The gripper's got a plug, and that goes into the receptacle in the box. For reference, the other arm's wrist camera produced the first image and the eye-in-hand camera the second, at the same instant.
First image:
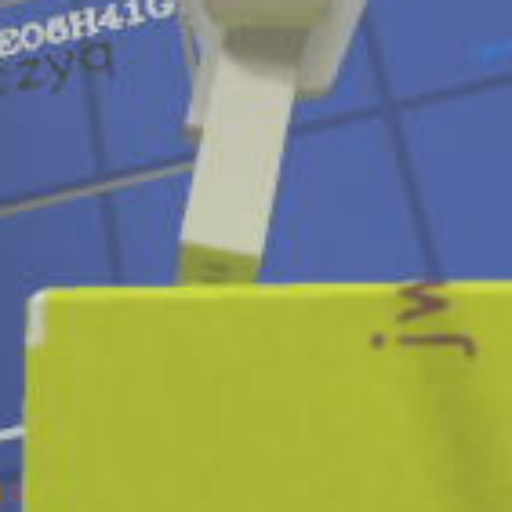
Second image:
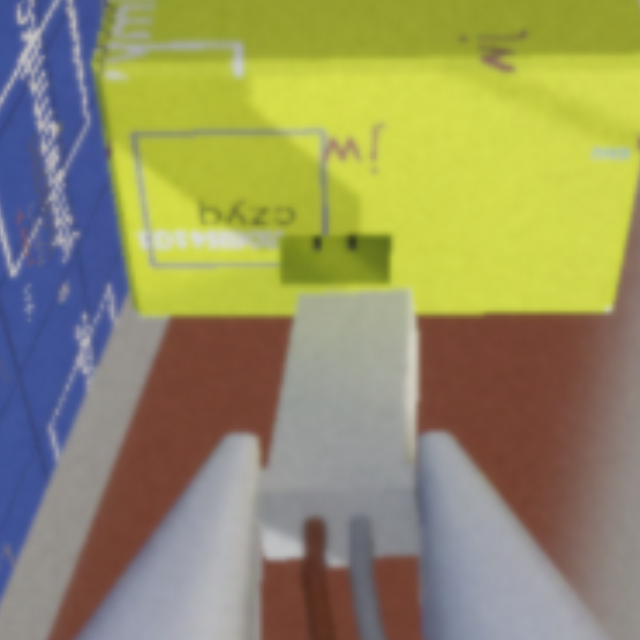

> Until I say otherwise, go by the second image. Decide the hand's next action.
Swing the plug's tail end 5° right and 11° farther from the camera, pivoting on its tip. Roll it 7° clockwise, as seen from its tail end. Move the plug 1.8 mm left. Then guide it straight in.

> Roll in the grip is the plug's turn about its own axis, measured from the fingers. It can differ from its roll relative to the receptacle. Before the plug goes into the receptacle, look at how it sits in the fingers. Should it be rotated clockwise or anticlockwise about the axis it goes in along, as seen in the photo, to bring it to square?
It should be rotated clockwise.
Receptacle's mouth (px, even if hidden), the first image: (213, 374)
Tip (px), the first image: (215, 275)
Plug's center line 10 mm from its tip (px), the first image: (242, 145)
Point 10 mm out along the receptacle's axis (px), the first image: (213, 236)
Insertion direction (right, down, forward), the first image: [0.02, 0.98, -0.18]
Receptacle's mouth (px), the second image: (335, 260)
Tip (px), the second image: (358, 317)
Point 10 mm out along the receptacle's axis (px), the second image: (336, 352)
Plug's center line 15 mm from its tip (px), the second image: (345, 450)
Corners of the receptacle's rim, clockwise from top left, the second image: (277, 235), (392, 233), (391, 284), (279, 285)
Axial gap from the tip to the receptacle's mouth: 6.7 mm
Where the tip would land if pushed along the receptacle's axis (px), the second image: (356, 257)
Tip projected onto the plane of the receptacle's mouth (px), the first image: (216, 369)

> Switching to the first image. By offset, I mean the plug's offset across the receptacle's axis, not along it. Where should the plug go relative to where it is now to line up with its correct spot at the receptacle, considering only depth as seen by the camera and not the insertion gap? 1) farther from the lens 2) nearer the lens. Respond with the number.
1

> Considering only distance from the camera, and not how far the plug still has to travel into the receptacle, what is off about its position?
It is too close to the camera
